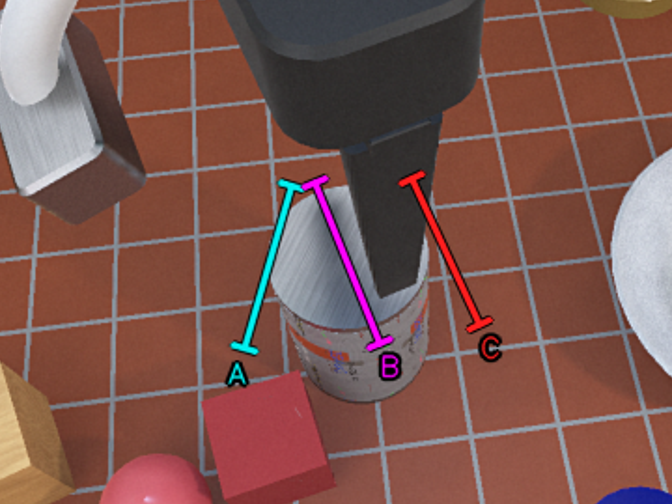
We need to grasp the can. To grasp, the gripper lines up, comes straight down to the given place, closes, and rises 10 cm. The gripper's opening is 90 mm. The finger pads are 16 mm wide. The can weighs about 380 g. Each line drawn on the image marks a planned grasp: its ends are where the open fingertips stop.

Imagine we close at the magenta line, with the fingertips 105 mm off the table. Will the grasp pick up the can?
Yes.
